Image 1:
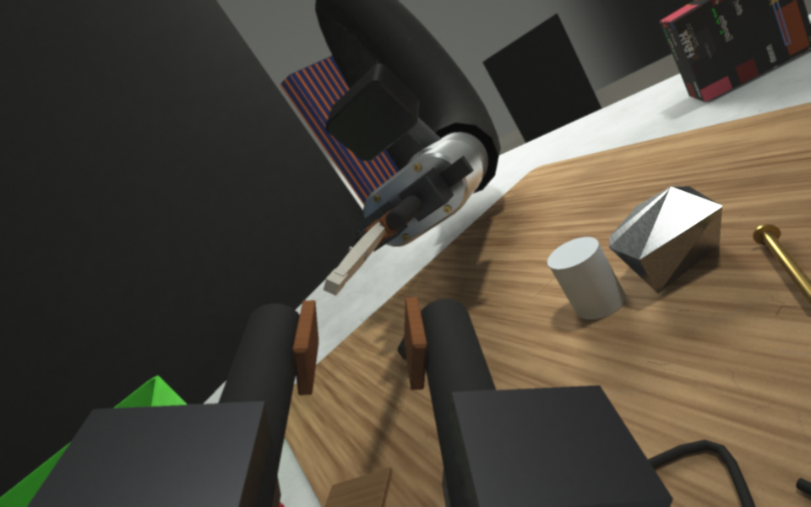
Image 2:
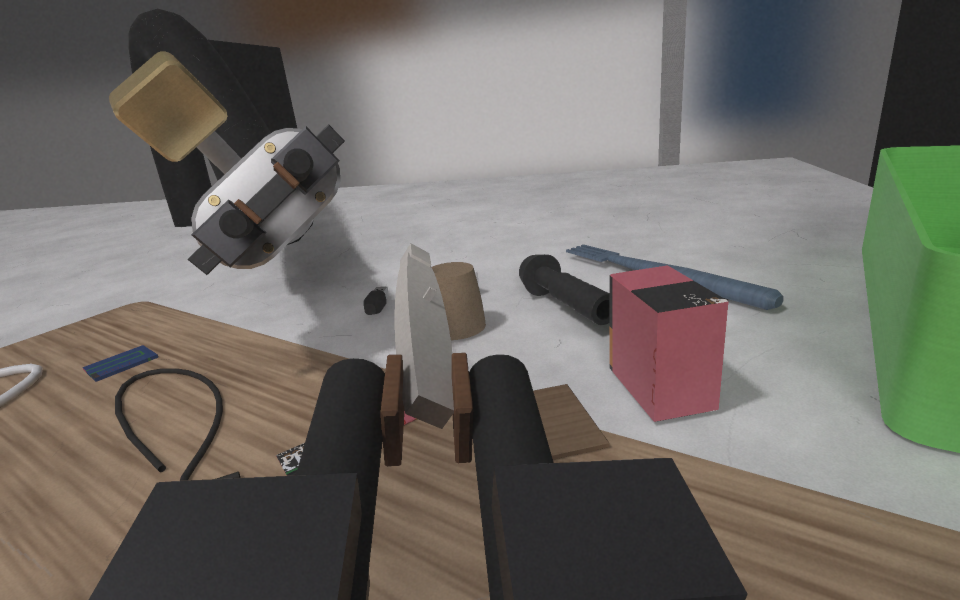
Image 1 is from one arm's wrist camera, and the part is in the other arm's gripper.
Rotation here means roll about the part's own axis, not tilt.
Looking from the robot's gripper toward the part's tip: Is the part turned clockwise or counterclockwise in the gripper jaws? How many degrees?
Clockwise, 32 degrees
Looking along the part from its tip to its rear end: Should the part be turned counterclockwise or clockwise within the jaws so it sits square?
Clockwise
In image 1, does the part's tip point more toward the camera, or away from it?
Toward
